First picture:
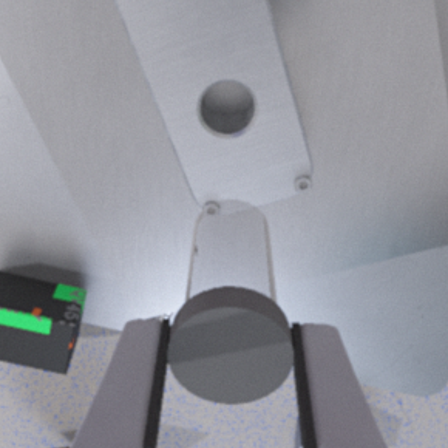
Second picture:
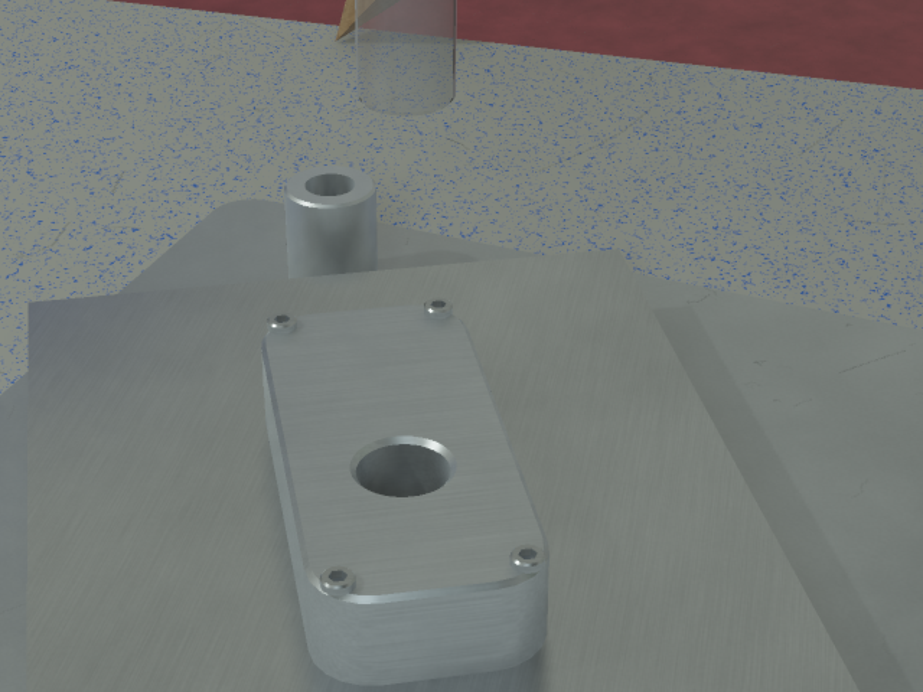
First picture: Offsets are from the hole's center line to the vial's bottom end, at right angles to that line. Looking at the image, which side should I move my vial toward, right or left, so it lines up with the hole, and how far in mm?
Left, 1.8 mm
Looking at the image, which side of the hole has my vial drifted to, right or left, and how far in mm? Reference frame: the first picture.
Right, 1.8 mm
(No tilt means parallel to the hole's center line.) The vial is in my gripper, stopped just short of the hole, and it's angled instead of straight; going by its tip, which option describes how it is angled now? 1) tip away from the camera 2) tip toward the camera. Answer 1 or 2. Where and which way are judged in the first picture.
1
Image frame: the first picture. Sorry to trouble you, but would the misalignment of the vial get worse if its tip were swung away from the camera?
Yes
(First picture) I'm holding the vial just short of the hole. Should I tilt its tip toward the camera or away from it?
Toward the camera.
